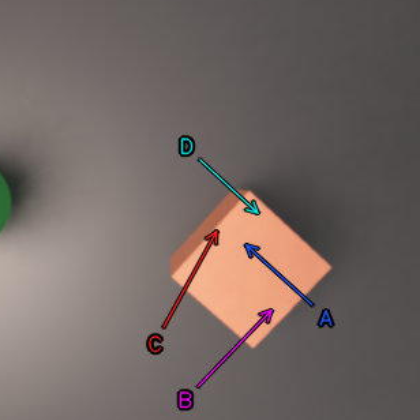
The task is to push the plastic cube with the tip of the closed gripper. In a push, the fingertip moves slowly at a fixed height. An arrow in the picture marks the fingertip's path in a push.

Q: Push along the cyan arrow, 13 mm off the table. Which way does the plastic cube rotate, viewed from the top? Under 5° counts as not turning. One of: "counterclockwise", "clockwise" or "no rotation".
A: clockwise
